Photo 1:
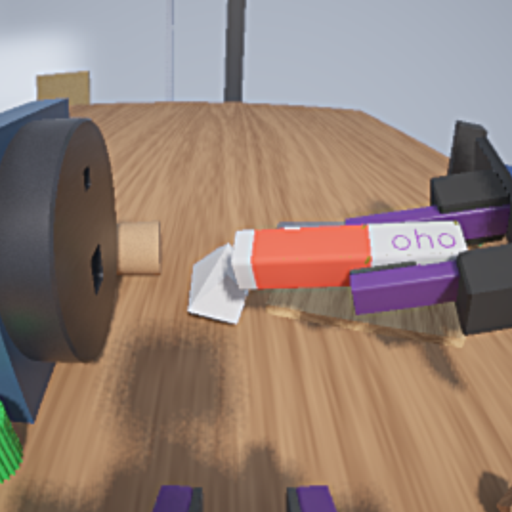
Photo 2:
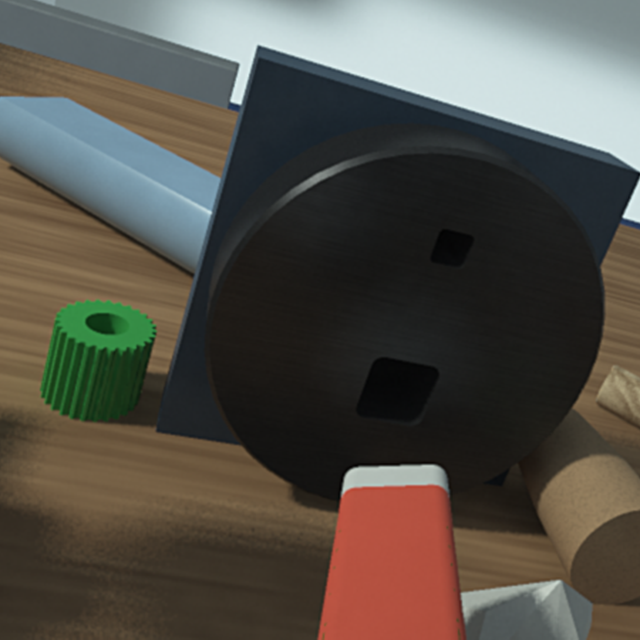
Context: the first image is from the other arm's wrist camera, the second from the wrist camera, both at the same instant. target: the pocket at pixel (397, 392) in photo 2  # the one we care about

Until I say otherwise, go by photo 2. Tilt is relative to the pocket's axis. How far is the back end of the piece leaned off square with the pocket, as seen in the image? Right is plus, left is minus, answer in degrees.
-7°

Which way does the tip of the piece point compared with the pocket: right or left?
Right

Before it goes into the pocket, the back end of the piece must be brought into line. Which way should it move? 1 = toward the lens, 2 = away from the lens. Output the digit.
2

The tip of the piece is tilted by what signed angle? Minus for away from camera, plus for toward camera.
-16°

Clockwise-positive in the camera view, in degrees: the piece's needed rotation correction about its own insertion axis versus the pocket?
20°

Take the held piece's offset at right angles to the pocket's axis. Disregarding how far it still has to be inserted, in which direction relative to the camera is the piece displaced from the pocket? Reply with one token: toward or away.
toward

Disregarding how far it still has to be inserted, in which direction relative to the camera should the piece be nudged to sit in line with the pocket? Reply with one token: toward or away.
away

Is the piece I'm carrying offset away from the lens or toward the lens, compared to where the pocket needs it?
It's offset toward the lens.

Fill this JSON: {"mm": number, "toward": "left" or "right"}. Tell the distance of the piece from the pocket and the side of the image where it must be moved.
{"mm": 6.6, "toward": "right"}

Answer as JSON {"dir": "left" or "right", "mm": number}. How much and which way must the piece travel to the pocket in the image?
{"dir": "right", "mm": 6.6}

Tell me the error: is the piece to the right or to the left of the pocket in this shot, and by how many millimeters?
To the left, 6.6 millimeters
